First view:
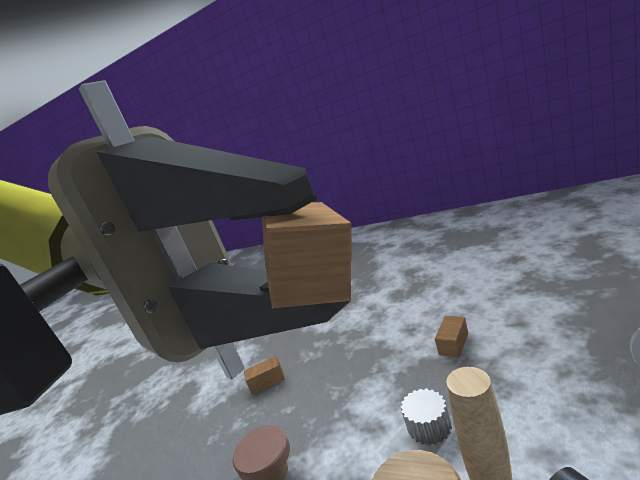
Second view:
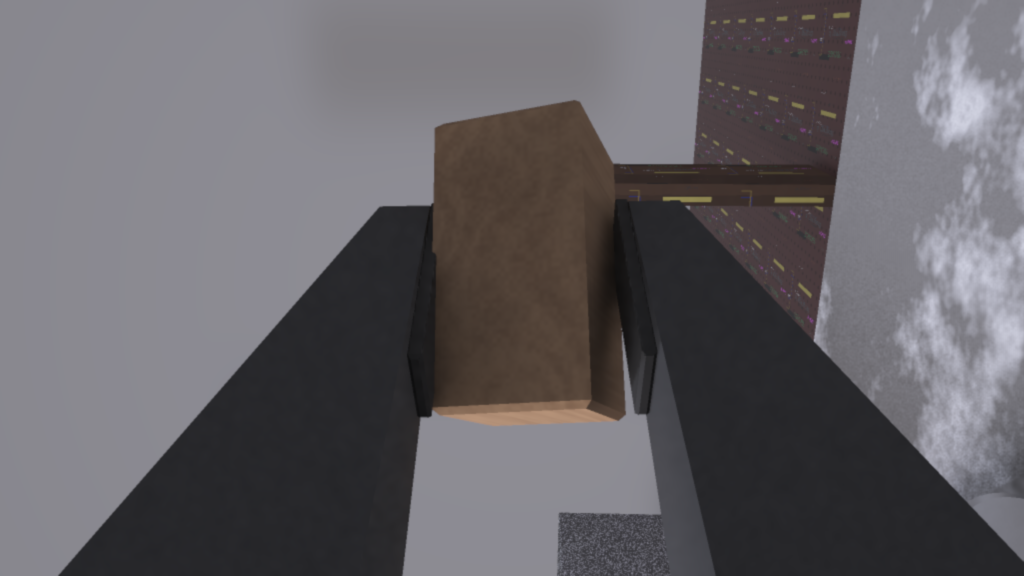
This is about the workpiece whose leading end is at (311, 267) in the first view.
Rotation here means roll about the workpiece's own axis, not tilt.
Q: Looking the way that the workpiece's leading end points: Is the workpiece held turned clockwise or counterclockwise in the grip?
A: counterclockwise

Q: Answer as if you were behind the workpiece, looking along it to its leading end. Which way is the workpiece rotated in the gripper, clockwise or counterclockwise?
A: counterclockwise

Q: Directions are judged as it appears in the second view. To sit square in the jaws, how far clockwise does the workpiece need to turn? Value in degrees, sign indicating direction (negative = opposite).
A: 18

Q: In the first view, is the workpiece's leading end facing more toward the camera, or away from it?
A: toward

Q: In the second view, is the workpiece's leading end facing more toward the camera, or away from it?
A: away
